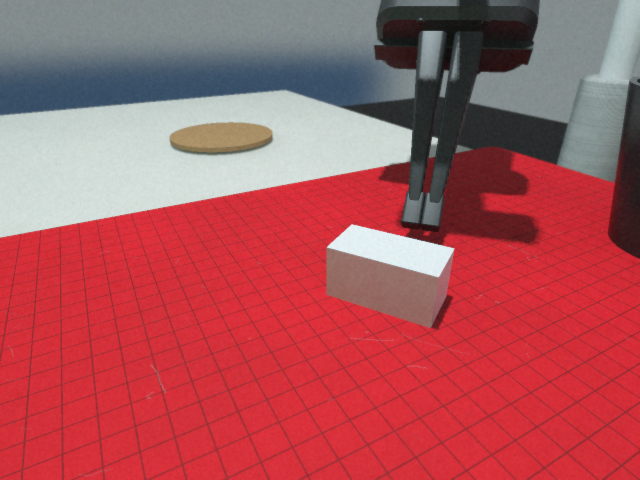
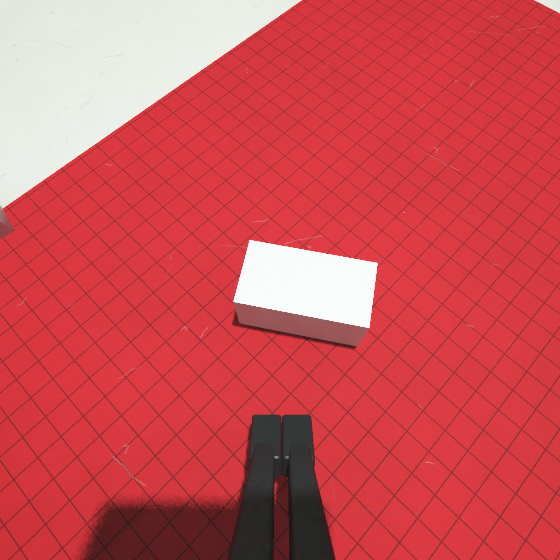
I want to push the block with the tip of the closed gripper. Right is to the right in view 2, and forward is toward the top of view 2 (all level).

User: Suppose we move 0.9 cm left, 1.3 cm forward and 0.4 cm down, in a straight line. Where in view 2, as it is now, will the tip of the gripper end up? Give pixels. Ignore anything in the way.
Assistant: (254, 384)

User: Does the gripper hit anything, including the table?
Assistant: No.
